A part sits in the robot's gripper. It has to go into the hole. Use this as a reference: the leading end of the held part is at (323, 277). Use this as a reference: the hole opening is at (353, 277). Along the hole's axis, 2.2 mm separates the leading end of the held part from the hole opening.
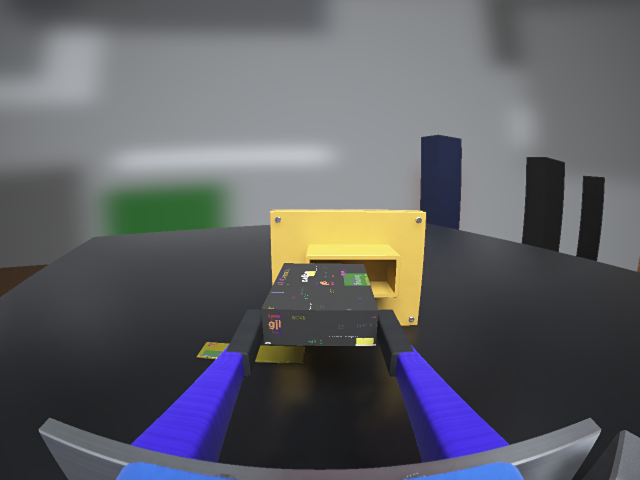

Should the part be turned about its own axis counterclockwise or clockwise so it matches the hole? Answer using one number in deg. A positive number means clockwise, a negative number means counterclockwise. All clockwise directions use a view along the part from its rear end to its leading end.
0
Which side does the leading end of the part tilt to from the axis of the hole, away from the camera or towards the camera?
towards
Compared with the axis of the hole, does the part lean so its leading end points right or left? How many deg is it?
2° right
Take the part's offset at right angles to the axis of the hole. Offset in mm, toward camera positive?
4.5 mm
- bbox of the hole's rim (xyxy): [309, 259, 396, 294]
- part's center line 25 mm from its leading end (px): (322, 292)
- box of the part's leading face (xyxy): [283, 263, 363, 290]
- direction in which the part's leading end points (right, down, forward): [0.04, -0.22, 0.97]
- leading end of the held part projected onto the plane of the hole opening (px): (323, 275)
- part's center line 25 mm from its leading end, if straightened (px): (324, 291)
